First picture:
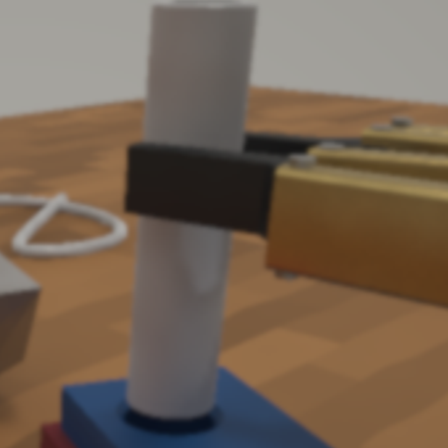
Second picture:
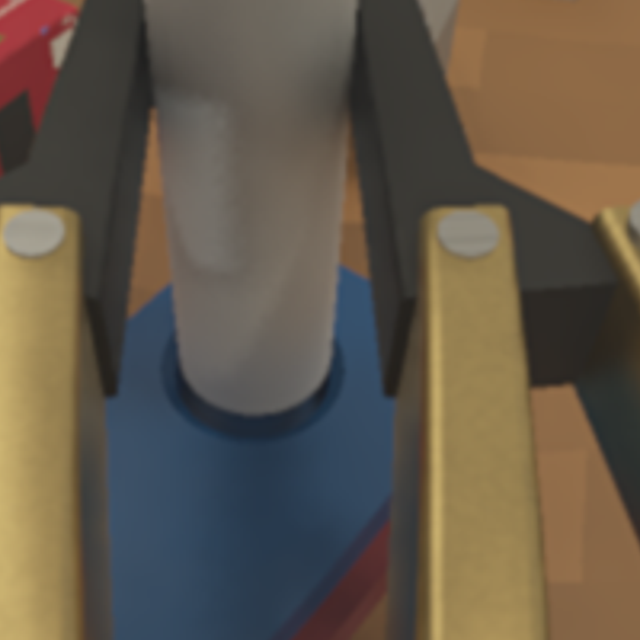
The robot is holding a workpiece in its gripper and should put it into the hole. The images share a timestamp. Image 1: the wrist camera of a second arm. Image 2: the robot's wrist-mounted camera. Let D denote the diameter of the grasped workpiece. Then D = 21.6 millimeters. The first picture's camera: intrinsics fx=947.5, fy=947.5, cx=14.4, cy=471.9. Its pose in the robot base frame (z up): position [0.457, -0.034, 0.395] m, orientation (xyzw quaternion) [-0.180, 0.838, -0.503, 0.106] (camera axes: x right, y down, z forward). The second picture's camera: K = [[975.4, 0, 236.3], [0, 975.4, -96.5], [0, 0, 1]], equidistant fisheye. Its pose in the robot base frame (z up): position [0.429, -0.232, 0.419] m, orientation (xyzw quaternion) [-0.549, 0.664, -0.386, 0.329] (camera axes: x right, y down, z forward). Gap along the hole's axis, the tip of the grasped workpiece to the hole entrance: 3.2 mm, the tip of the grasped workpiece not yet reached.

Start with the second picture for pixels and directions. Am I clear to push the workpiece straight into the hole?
Yes. It's lined up and straight, so slide it straight in.

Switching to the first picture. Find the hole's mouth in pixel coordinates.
(169, 412)

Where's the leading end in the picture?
(170, 399)

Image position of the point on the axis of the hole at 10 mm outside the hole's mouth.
(172, 375)

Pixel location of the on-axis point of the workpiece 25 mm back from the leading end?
(178, 303)

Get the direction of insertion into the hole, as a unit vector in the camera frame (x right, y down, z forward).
[0.00, 0.88, 0.47]

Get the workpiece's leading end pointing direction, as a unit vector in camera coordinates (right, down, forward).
[0.00, 0.88, 0.48]

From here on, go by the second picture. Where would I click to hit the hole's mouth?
(252, 365)

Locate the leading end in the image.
(255, 351)

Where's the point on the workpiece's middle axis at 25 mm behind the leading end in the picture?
(253, 241)

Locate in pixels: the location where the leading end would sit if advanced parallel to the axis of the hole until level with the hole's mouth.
(255, 364)

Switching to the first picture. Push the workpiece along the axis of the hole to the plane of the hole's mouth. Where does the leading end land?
(168, 411)
